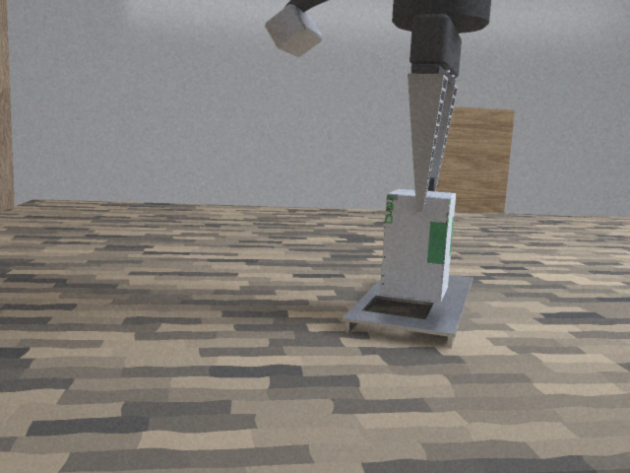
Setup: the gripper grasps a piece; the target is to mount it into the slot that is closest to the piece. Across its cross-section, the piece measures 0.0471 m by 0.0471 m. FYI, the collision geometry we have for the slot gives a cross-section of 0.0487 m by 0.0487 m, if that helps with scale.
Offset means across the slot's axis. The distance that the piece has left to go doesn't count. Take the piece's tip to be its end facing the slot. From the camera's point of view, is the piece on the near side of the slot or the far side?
The far side.

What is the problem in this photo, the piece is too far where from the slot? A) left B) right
B

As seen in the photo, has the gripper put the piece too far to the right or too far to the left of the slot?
It has put it too far to the right.

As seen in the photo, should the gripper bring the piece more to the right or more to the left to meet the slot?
It should bring it more to the left.
